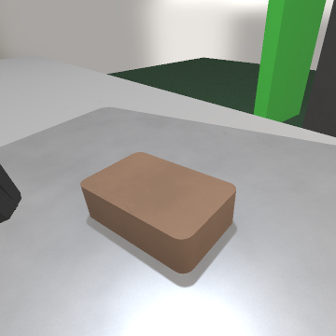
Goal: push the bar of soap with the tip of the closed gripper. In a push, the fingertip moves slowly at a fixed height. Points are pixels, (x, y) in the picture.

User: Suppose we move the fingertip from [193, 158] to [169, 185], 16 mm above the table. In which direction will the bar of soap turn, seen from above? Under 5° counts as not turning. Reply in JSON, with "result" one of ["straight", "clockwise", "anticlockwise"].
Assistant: {"result": "straight"}
